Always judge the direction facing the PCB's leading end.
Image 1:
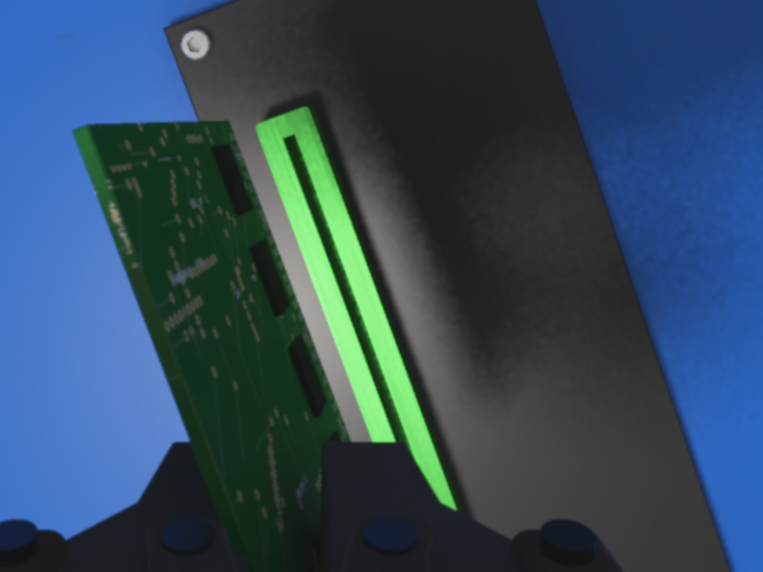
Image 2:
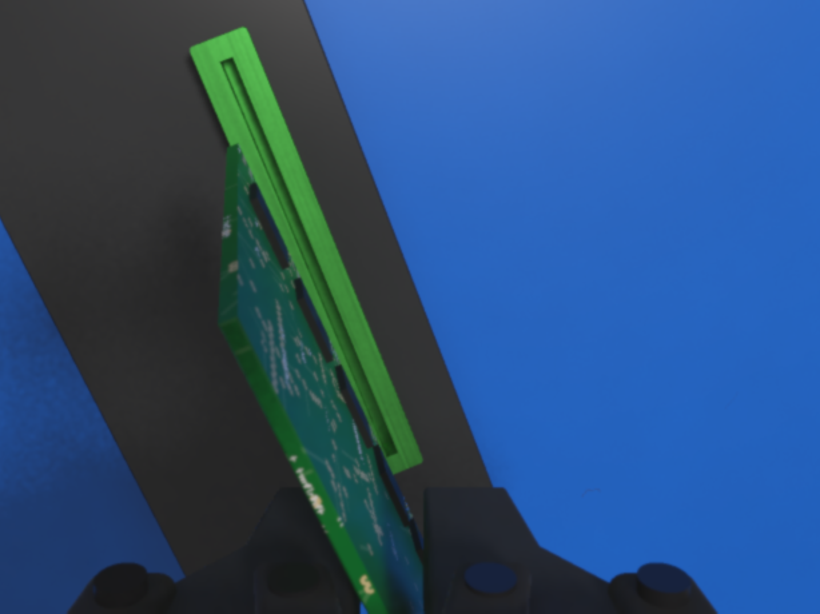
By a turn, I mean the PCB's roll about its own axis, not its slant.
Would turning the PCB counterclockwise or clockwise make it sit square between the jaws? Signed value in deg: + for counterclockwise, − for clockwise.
+21

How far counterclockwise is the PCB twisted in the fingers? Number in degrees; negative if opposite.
-21

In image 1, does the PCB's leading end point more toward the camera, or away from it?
Away
